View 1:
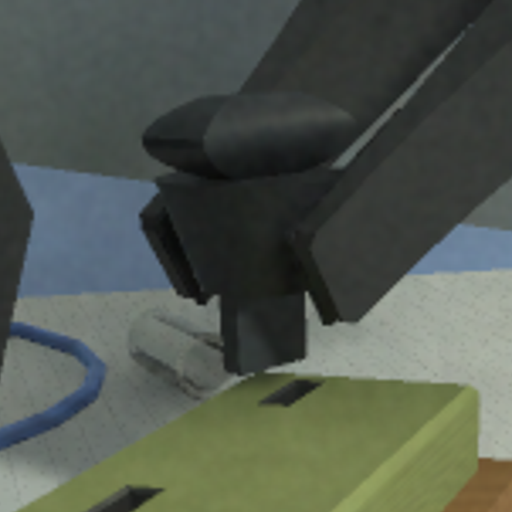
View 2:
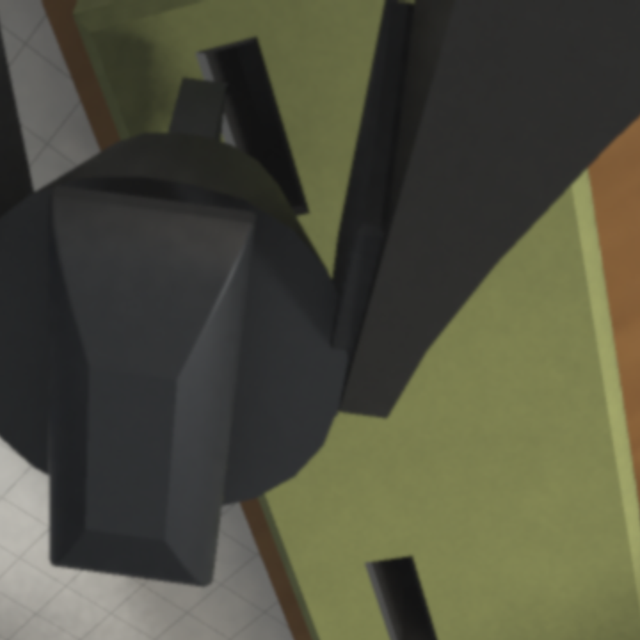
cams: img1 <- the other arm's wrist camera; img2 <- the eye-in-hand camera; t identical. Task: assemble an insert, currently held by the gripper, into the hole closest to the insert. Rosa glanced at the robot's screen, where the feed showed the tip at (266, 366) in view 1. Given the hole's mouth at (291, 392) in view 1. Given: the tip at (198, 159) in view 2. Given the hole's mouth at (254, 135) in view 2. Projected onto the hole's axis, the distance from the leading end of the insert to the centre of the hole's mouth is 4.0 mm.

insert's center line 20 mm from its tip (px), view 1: (259, 246)
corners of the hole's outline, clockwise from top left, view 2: (204, 57), (252, 44), (301, 208), (257, 219)
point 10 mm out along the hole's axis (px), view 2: (244, 190)
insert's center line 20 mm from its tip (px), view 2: (170, 279)
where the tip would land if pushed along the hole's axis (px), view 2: (203, 137)
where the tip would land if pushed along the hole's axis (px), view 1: (267, 389)
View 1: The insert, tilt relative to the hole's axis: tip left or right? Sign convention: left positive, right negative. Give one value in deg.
-1
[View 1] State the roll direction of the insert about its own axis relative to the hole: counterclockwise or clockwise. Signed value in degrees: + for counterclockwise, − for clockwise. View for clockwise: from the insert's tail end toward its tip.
-23
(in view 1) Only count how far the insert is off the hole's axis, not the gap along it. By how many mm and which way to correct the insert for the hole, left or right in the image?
4.1 mm right
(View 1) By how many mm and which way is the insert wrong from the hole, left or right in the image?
4.1 mm left
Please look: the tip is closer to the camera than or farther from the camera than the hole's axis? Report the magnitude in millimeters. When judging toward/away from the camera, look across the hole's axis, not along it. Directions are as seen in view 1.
2.7 mm farther
